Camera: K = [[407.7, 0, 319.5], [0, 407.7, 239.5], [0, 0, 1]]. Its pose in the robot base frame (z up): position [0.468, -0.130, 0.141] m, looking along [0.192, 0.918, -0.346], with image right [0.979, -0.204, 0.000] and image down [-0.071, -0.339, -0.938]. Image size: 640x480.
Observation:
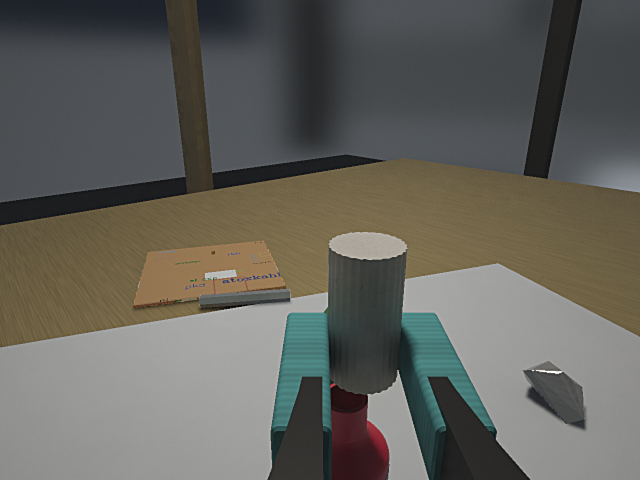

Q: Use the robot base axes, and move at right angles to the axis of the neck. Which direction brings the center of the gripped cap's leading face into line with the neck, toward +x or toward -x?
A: -x

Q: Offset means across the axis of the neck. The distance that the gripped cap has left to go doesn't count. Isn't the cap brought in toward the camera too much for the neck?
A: Yes

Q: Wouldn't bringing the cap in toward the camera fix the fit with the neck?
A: No

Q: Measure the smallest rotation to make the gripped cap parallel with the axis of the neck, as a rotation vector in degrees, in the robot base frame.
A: [0, 0, 0]
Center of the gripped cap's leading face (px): [362, 370]
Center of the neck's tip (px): [345, 396]
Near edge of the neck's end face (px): [344, 412]
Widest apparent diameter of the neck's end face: 45 px
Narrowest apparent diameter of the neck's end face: 32 px
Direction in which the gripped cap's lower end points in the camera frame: [0.00, 0.94, 0.34]
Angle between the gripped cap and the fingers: 90 degrees
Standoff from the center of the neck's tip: 8.7 mm
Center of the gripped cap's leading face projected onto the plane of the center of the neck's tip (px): [360, 400]
